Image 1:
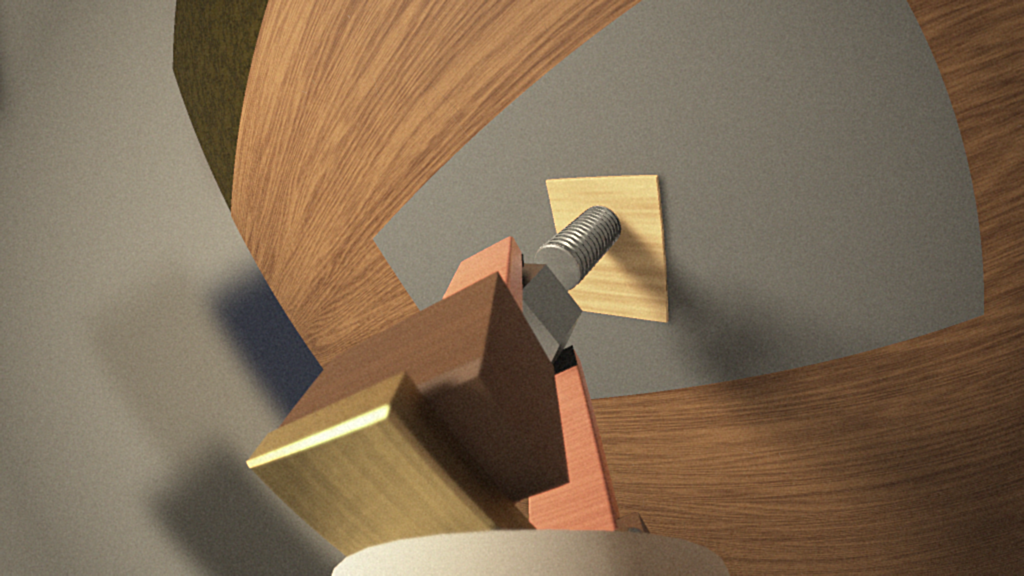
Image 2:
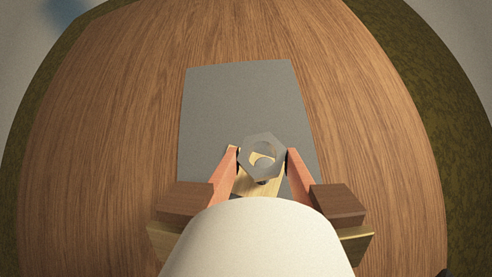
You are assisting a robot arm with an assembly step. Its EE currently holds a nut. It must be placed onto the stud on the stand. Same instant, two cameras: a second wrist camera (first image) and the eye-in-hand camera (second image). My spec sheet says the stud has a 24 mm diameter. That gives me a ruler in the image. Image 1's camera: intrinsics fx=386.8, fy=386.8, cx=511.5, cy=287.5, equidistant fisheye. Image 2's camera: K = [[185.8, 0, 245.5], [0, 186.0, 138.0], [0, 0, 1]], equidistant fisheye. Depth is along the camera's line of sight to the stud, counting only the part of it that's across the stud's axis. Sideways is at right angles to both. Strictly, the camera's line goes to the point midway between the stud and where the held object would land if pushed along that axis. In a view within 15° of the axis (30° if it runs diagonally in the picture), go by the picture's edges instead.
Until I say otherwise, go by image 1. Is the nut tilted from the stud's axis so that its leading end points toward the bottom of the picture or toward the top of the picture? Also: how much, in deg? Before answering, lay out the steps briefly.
Leading end at (532, 304)
10 mm back along its center line: (519, 319)
If it were straight, that would be at (518, 318)
The difference has a component of 1.6 px toward the bottom of the picture
At about 2.61 px/mm, that's 1.6 / 2.61 = 0.6 mm
Its back end leans asin(0.6 / 10) = 3° that way, so its leading end points toward the top of the picture
Final answer: Up, 3 deg
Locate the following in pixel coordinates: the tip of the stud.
(555, 269)
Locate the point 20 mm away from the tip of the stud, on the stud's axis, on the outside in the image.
(531, 292)
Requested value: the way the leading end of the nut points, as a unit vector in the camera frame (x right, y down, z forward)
[0.51, -0.53, 0.68]
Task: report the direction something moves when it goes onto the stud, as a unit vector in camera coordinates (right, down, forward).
[0.56, -0.49, 0.66]
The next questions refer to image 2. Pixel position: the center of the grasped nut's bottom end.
(262, 160)
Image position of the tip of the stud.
(264, 166)
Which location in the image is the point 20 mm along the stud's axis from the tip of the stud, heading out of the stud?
(266, 161)
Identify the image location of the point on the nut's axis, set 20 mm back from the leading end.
(262, 154)
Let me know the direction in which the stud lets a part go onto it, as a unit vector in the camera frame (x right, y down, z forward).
[0.03, 0.40, 0.92]
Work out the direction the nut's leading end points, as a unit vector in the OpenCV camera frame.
[0.08, 0.37, 0.93]
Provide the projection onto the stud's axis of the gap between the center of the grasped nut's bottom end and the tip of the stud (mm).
23.0 mm
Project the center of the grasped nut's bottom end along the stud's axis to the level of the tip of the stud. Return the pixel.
(260, 166)
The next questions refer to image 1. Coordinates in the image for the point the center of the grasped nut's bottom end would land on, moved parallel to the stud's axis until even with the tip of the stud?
(559, 277)
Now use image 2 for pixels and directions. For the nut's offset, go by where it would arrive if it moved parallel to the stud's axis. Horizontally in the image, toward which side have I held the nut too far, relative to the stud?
The left.
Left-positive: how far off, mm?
4.1 mm
